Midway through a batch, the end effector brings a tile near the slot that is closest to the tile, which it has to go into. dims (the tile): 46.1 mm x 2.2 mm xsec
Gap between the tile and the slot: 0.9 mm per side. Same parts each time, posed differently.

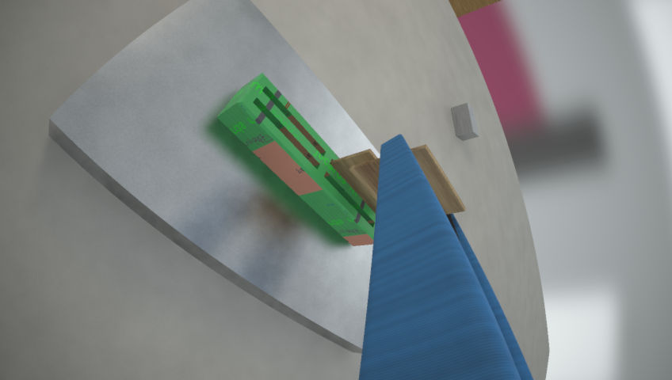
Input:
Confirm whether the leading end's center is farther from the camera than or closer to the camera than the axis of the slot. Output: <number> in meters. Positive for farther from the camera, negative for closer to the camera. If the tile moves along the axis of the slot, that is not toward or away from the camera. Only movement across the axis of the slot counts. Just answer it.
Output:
0.0003
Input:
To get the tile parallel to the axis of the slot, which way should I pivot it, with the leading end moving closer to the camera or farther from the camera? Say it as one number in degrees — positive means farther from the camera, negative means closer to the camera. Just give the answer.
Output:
-0.3

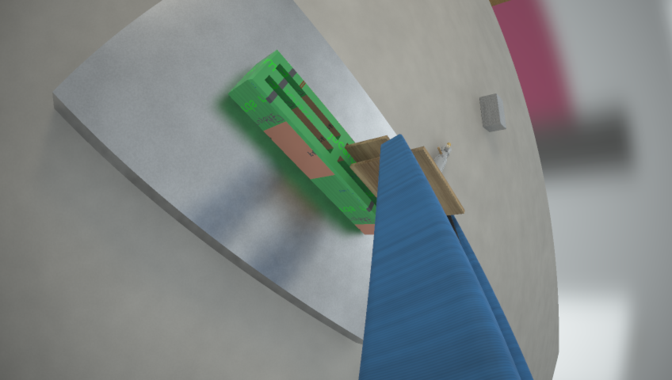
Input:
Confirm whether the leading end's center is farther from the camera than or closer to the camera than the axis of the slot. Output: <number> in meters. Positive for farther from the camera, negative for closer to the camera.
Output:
0.0042
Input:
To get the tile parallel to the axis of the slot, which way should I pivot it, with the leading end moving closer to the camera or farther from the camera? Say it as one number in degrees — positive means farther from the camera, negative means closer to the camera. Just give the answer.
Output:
0.5

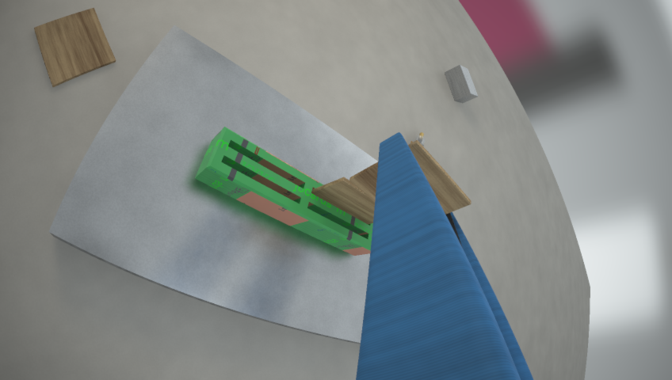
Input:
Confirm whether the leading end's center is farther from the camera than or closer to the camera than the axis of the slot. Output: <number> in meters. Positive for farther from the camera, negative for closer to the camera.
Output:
0.0046
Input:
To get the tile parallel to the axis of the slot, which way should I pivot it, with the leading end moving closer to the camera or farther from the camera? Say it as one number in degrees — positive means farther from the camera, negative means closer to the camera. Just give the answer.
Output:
3.8

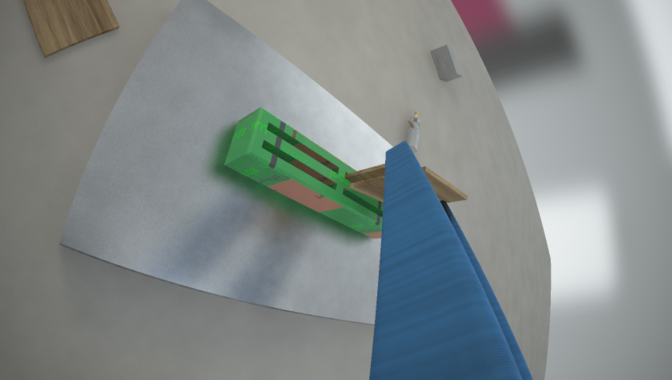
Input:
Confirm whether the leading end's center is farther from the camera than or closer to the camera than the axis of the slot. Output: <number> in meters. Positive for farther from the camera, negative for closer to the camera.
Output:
-0.0064
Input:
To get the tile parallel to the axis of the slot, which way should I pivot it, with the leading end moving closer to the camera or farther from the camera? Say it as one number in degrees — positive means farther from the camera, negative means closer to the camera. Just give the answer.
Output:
-2.1
